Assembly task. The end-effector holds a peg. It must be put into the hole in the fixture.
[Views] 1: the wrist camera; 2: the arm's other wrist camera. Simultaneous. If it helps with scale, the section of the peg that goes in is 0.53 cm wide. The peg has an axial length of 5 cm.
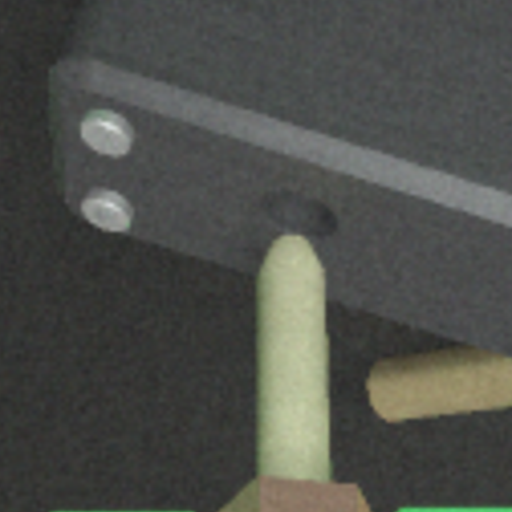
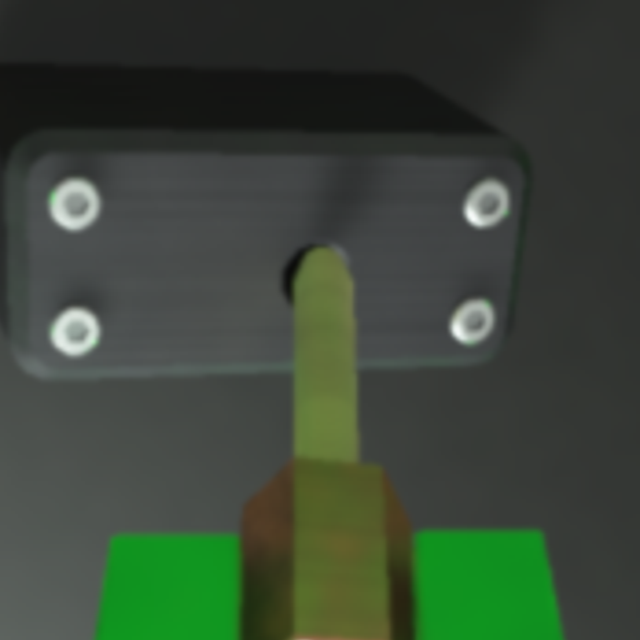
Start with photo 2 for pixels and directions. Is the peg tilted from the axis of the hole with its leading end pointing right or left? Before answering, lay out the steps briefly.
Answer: Leading end at [323, 264]
30 mm back along its center line: [327, 499]
If it were straight, that would be at [443, 382]
The difference has a component of 104.4 px left
At about 12.07 px/mm, that's 104.4 / 12.07 = 8.6 mm
Its tail end leans asin(8.6 / 30) = 17° that way, so its leading end points right
So: Right

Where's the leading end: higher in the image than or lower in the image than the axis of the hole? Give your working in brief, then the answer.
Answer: Leading end at [323, 264], hole at [316, 278]
Gap along the axis ≈ 2.2 mm
Pushed straight in, it lands at [315, 257]
Its miss has a component of 21.4 px toward the top of the picture
Scale that way ≈ 10.69 px/mm
Offset = 21.4 / 10.69 = 2.0 mm
So: Higher

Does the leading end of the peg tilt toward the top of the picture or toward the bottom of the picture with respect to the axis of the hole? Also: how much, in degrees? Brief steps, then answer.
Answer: Leading end at [323, 264]
30 mm back along its center line: [327, 499]
If it were straight, that would be at [443, 382]
The difference has a component of 115.7 px toward the bottom of the picture
At about 11.83 px/mm, that's 115.7 / 11.83 = 9.8 mm
Its tail end leans asin(9.8 / 30) = 19° that way, so its leading end points toward the top of the picture
So: Up, 19°
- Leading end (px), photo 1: [291, 253]
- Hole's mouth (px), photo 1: [298, 216]
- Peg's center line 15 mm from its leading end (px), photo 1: [293, 378]
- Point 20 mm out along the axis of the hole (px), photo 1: [224, 429]
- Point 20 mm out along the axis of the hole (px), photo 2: [389, 352]
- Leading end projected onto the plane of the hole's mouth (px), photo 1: [299, 230]

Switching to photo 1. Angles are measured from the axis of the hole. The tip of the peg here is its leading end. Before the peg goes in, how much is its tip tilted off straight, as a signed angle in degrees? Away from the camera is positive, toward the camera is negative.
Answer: +23°

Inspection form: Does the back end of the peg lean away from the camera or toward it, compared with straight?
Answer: The back end leans 23° toward the camera.
